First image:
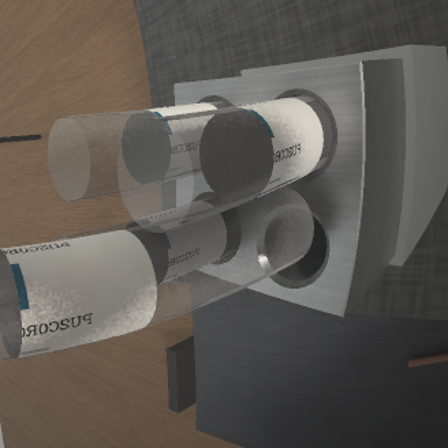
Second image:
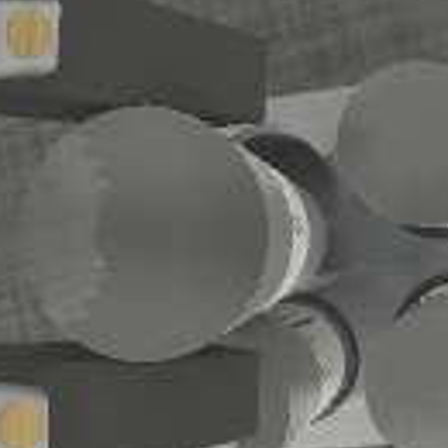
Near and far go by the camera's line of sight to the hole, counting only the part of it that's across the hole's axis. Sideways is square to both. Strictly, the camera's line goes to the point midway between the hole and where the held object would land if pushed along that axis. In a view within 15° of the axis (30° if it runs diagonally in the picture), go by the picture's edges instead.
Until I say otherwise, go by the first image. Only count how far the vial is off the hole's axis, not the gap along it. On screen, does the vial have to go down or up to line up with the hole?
Down
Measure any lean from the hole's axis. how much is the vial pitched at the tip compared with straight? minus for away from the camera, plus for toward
+5°
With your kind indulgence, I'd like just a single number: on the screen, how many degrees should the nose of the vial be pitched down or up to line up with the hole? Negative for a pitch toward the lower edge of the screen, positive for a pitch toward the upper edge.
+4°
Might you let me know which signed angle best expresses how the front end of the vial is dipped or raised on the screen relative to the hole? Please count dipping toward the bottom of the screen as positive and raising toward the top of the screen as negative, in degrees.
+4°
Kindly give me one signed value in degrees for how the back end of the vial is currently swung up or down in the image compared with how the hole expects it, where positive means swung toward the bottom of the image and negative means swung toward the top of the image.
-4°
